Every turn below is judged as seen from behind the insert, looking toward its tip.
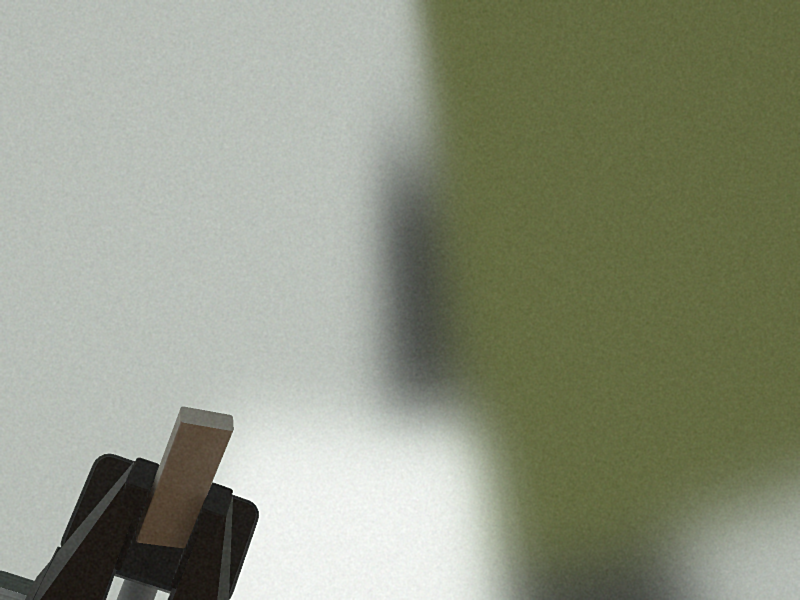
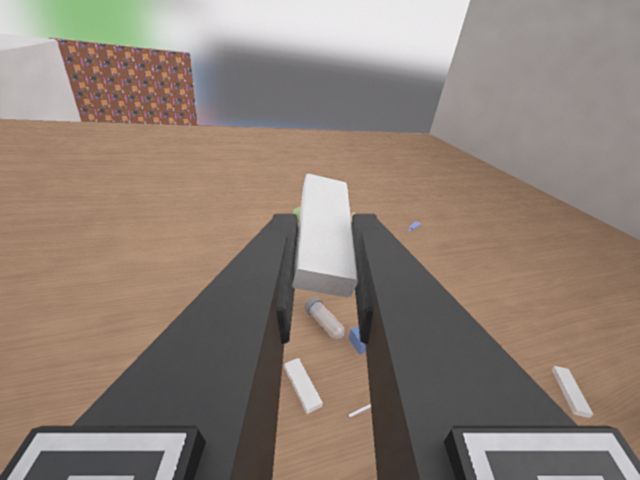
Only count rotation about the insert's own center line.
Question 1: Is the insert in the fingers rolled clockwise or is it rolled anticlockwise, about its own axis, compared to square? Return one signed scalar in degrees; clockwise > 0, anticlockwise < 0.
15
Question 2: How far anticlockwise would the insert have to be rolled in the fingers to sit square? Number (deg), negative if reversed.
15
